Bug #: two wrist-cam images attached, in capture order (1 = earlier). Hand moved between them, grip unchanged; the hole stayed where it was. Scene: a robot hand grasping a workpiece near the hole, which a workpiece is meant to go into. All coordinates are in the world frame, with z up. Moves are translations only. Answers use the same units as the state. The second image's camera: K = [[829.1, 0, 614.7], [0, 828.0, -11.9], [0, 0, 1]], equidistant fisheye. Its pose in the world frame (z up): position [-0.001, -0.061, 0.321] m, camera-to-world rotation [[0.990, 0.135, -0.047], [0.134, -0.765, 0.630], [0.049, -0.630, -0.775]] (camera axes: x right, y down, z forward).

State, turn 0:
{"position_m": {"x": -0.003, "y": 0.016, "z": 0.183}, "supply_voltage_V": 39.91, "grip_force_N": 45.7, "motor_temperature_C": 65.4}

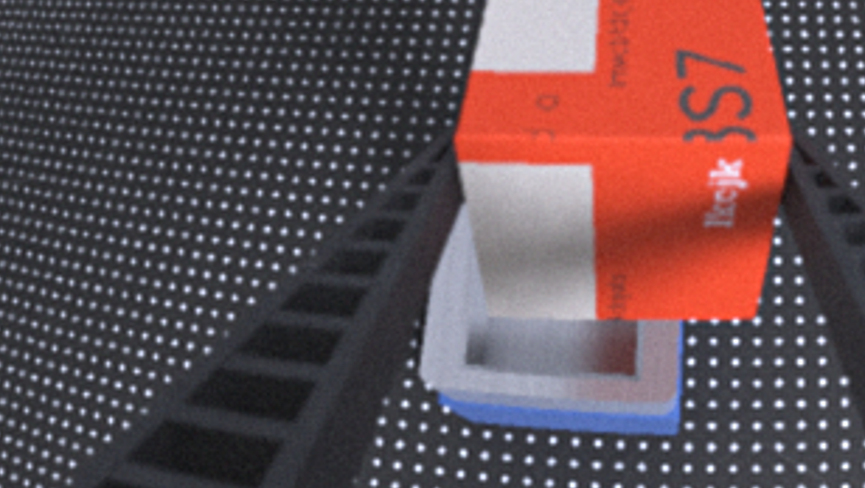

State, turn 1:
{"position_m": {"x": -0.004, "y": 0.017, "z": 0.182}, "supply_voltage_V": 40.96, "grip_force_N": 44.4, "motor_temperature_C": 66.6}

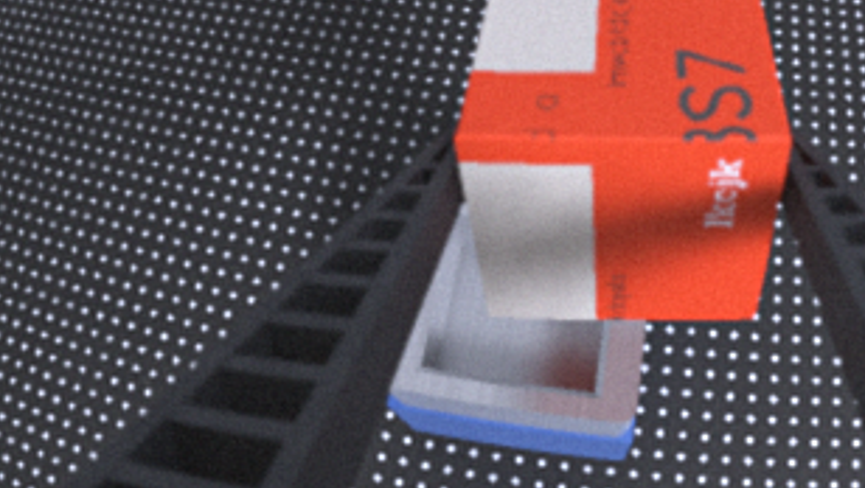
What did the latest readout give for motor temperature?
66.6 C
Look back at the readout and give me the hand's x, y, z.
{"x": -0.004, "y": 0.017, "z": 0.182}
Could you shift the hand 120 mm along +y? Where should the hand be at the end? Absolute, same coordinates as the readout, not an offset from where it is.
{"x": -0.004, "y": 0.137, "z": 0.182}
